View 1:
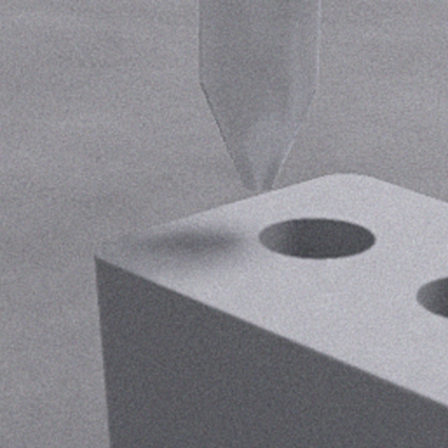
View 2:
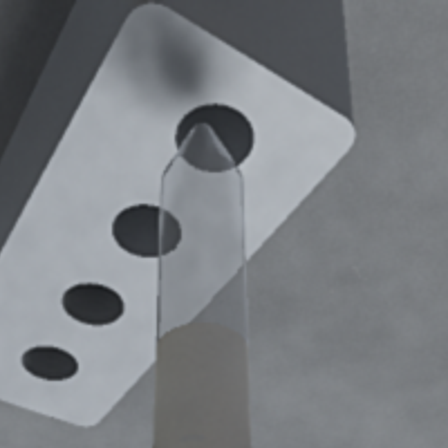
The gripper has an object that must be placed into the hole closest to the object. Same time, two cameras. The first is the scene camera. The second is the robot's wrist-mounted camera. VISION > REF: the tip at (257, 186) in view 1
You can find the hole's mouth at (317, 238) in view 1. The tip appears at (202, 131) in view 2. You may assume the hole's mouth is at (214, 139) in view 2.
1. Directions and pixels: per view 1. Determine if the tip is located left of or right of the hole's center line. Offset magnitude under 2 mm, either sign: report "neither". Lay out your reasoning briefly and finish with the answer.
Tip at (257, 186), hole at (317, 238)
Gap along the axis ≈ 6.3 mm
Pushed straight in, it lands at (259, 238)
Its miss has a component of 58.1 px left
Scale that way ≈ 8.59 px/mm
Offset = 58.1 / 8.59 = 6.8 mm
=> left
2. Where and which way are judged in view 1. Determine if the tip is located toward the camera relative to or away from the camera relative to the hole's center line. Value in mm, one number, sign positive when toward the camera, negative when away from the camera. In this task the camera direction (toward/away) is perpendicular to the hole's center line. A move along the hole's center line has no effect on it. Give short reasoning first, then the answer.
View 1: tip at (257, 186), hole at (317, 238)
View 2: tip at (202, 131), hole at (214, 139)
Let g be the gap along the axis, d the offset away from view 1's camera, and s the offset to the right in view 1
s ≈ -6.8 mm
In view 1 it looks 5.7 mm out along the axis: 0.94 g + 0.35 d + 0.01 s = 5.7
In view 2 it looks -2.1 mm across the axis (right is positive): 0.97 d + 0.26 s = -2.1
Solving: g = 6.3 mm, d = -0.3 mm
=> +0.3
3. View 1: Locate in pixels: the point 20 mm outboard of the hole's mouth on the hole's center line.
(315, 68)
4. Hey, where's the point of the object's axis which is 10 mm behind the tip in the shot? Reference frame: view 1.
(258, 100)
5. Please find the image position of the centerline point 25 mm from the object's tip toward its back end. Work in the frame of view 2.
(202, 249)
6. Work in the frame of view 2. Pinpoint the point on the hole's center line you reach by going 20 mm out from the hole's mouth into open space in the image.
(213, 223)
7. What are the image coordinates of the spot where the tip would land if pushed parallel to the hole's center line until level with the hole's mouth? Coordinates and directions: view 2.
(202, 106)
